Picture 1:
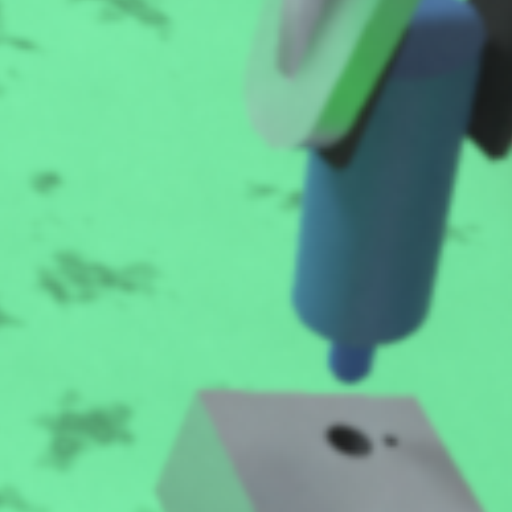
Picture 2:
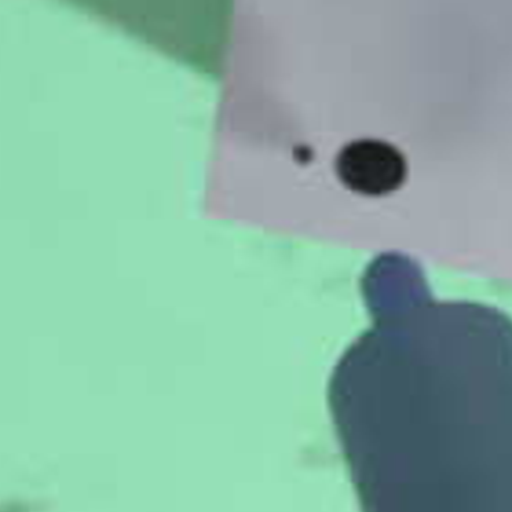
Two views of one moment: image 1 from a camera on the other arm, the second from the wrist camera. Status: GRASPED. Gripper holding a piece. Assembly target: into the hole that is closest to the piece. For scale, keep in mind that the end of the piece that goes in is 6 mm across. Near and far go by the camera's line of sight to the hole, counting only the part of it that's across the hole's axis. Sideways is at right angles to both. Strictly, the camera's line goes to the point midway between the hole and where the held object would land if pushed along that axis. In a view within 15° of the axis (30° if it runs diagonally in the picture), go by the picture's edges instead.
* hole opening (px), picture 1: (349, 440)

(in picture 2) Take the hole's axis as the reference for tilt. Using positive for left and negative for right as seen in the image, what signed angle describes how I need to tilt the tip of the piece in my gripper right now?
-19°
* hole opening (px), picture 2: (370, 167)
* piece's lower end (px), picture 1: (349, 372)

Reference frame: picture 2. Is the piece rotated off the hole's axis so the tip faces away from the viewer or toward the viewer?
away
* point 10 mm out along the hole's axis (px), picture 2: (360, 240)
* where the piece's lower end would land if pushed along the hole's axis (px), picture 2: (397, 197)
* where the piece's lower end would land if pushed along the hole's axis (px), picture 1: (322, 427)
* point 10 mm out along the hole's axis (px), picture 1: (377, 385)
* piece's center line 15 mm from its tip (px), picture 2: (432, 387)
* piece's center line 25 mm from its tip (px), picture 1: (370, 236)
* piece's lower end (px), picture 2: (387, 269)

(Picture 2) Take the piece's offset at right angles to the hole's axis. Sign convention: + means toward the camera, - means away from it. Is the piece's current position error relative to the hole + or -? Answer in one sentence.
The error is -.

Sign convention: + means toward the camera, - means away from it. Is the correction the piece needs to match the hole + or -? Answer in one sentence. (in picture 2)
The correction is +.
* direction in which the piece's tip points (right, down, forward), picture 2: [-0.25, -0.68, 0.69]
